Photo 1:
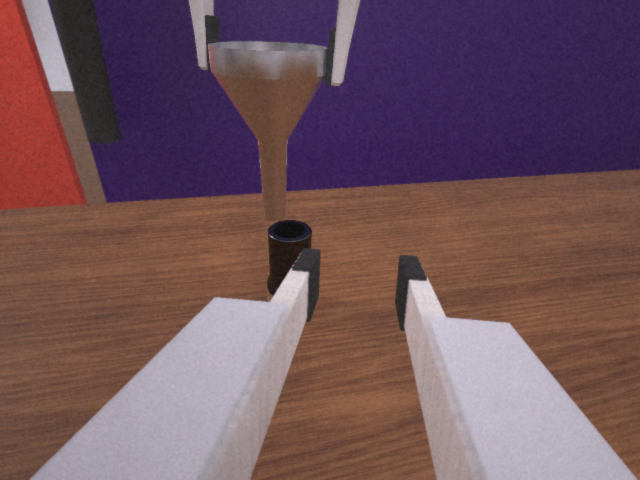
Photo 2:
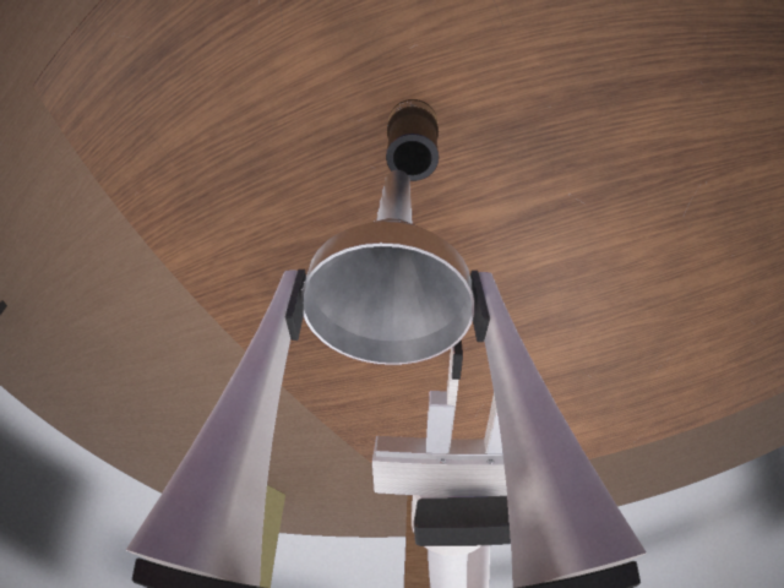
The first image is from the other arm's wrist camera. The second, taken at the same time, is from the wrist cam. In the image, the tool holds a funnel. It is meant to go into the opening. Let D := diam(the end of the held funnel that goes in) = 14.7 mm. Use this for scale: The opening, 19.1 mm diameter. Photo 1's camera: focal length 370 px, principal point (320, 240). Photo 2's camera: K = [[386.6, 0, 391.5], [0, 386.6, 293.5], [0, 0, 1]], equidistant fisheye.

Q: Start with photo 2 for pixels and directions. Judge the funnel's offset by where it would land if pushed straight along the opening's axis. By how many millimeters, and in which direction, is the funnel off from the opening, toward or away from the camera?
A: 7 mm away from the camera

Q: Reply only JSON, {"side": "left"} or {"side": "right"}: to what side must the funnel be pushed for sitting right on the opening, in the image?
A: {"side": "right"}

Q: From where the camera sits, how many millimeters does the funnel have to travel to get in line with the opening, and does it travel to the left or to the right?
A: 7 mm, to the right
